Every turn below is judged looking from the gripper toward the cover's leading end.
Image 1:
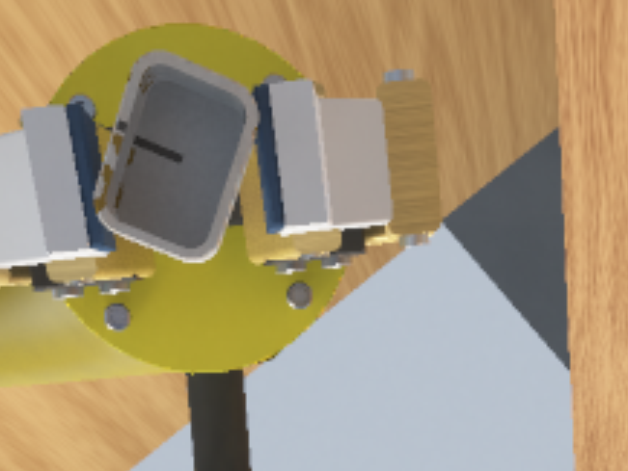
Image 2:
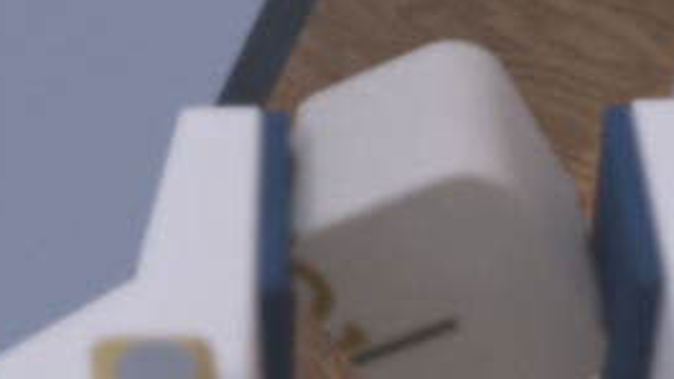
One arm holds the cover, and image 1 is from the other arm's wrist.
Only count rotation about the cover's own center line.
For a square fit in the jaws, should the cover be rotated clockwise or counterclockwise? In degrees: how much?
clockwise, 27°
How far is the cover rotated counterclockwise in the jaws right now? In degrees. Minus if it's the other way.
+27
